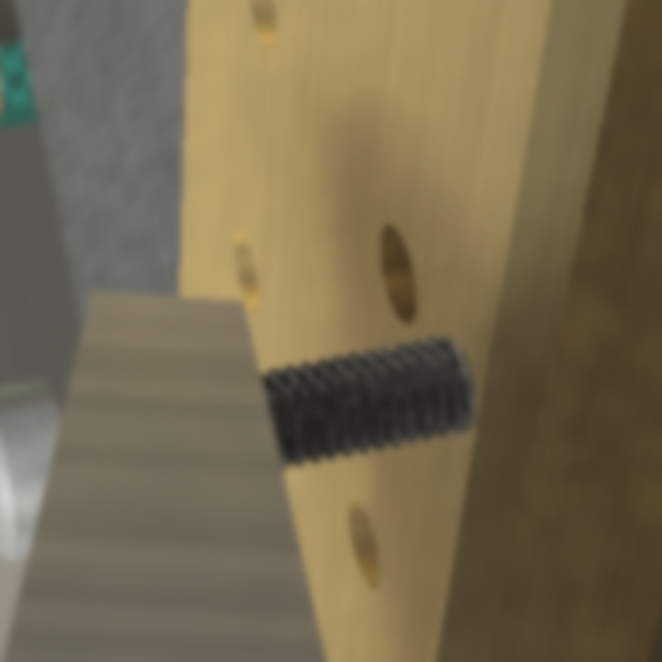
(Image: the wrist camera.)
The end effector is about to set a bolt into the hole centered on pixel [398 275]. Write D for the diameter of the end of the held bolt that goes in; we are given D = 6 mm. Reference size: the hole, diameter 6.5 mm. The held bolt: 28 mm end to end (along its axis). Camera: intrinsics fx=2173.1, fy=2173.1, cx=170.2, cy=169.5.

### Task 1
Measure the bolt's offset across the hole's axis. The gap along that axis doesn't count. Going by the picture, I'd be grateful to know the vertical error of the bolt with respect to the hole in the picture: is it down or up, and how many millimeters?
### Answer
Down, 7.1 mm
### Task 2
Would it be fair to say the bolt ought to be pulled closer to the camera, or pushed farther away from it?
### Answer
pushed
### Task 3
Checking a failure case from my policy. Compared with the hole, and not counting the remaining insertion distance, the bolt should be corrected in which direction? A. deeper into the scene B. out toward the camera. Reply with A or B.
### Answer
A
